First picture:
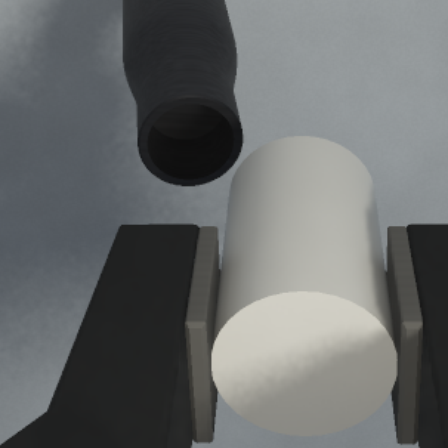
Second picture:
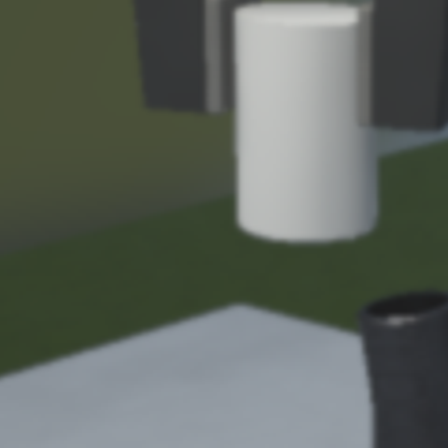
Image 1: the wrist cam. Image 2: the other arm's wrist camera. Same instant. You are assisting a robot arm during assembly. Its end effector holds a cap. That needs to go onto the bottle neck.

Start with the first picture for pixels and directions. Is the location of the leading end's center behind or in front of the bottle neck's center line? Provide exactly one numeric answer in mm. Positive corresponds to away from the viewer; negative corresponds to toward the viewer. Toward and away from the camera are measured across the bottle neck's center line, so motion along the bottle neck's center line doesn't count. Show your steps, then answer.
The first picture: leading end at (302, 197), bottle neck at (190, 142)
The second picture: leading end at (308, 223), bottle neck at (408, 304)
Let g be the gap along the axis, d the offset away from the first picture's camera, and s the offset to the right in the first picture
s ≈ 14.0 mm
In the first picture it looks 9.7 mm out along the axis: 0.51 g + 0.85 d - 0.08 s = 9.7
In the second picture it looks 14.5 mm out along the axis: 0.97 g + 0.26 d + 0.04 s = 14.5
Solving: g = 13.1 mm, d = 4.9 mm
So: +4.9
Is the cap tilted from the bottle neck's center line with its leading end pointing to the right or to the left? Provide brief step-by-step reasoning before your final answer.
Leading end at (302, 197)
30 mm back along its center line: (303, 355)
If it were straight, that would be at (348, 352)
The difference has a component of 44.4 px to the left
At about 9.05 px/mm, that's 44.4 / 9.05 = 4.9 mm
Its back end leans asin(4.9 / 30) = 9° that way, so its leading end points to the right
So: right
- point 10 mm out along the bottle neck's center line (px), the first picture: (195, 179)
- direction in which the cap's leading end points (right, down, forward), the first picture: [0.03, -0.38, 0.92]
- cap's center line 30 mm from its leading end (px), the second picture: (306, 24)
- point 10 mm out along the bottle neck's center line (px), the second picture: (398, 240)
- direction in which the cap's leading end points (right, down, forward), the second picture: [-0.05, 0.95, 0.32]
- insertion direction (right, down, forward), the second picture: [0.11, 0.95, 0.29]
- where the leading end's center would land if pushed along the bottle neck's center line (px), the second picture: (322, 305)
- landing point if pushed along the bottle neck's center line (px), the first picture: (287, 148)
